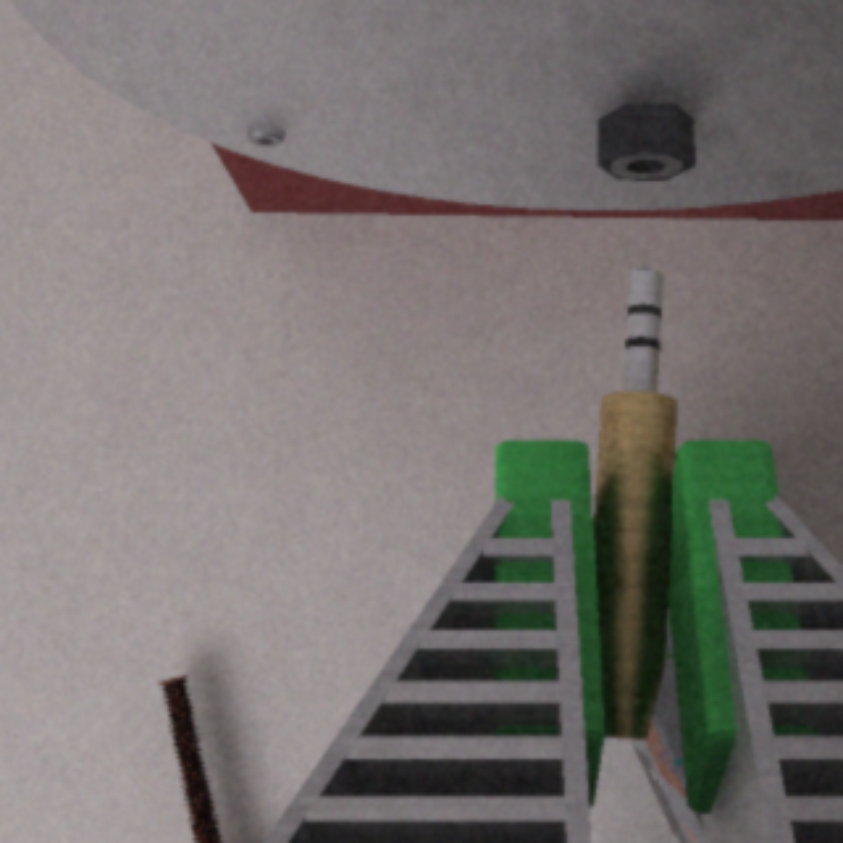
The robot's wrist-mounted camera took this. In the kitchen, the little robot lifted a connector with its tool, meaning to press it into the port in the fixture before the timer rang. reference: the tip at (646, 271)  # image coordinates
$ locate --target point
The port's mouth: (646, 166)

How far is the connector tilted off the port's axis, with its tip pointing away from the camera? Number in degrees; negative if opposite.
6
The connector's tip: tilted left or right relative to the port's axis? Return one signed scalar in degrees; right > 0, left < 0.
3
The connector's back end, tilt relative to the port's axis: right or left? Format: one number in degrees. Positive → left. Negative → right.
3
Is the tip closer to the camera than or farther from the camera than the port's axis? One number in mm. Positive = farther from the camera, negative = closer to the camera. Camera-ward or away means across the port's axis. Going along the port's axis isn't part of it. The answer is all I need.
0.1
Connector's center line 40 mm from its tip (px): (624, 662)
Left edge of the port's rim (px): (626, 166)
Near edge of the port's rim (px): (646, 159)
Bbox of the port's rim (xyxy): [626, 159, 666, 173]
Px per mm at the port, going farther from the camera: 3.3
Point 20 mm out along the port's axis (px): (646, 354)
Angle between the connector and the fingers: 24°
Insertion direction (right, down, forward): [0.01, -0.99, 0.14]
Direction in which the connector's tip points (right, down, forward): [0.08, -0.97, 0.24]
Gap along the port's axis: 11.3 mm
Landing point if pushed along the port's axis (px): (646, 166)
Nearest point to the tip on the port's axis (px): (646, 271)
